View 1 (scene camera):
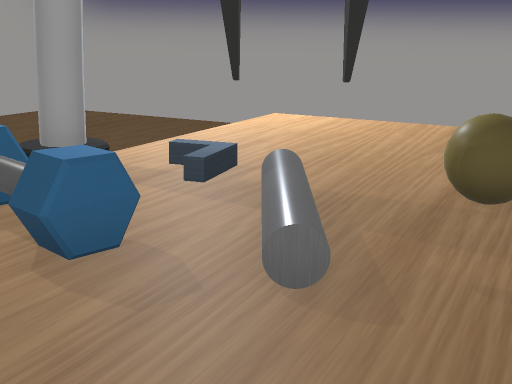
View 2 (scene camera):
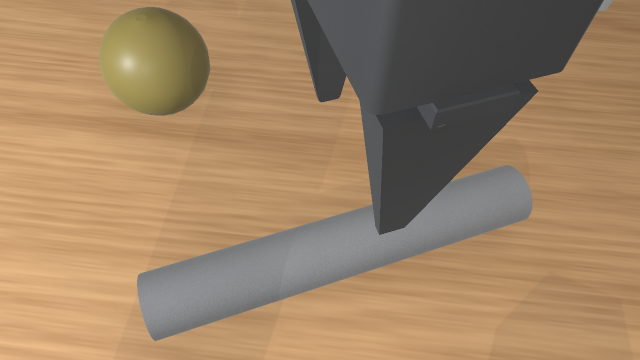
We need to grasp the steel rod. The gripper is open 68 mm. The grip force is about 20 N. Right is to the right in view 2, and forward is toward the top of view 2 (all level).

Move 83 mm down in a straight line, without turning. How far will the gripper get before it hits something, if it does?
All the way
